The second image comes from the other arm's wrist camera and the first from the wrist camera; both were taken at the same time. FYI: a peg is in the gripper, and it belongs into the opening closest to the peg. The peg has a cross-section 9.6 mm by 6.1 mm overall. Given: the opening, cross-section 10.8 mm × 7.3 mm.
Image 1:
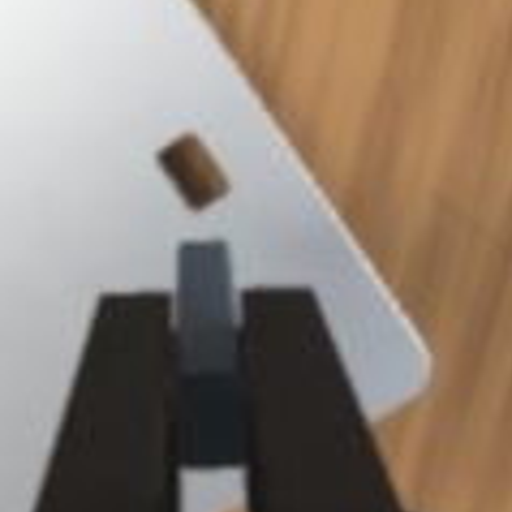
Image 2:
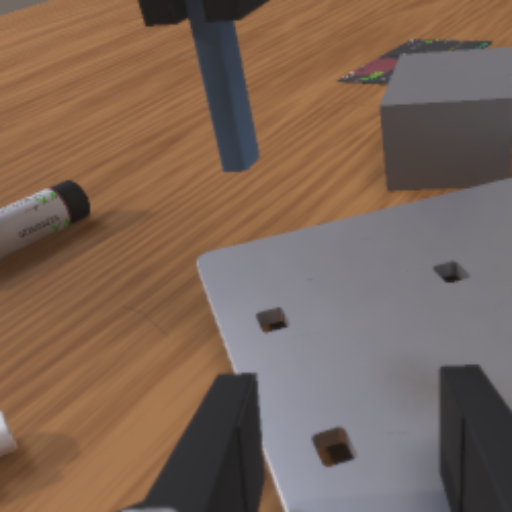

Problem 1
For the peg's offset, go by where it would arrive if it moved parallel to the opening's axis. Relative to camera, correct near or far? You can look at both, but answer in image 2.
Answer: Near
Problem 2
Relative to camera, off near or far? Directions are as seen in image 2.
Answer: Far
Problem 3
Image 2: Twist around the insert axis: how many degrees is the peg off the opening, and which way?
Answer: 32°, clockwise
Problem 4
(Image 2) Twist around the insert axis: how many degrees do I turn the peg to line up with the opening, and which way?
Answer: 32°, counterclockwise
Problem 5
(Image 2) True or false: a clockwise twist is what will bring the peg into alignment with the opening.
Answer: False
